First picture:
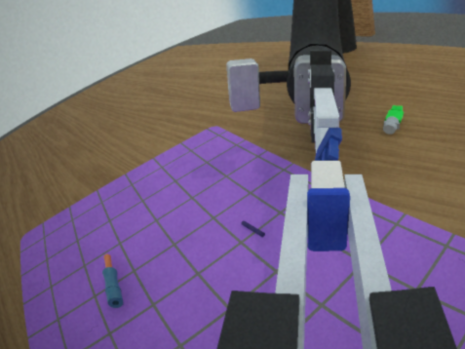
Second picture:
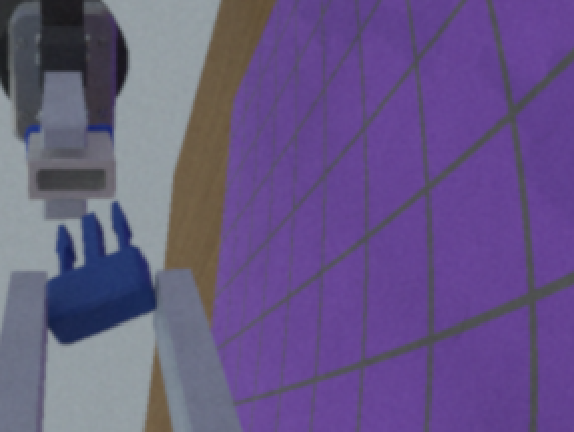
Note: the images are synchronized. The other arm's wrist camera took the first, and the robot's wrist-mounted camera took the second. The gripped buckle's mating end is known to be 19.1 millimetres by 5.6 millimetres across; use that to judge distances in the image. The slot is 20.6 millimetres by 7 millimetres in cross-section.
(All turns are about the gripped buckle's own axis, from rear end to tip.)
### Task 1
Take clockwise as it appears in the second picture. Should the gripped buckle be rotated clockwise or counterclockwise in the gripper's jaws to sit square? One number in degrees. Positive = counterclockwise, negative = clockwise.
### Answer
-25.4
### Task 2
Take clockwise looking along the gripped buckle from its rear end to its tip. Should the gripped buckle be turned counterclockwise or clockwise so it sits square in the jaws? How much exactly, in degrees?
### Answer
25.4 degrees clockwise
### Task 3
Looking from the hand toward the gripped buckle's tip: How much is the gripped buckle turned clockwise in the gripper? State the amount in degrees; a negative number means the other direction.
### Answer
-25.4
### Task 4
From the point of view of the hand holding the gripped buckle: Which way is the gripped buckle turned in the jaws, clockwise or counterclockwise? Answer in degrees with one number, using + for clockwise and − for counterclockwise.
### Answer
-25.4
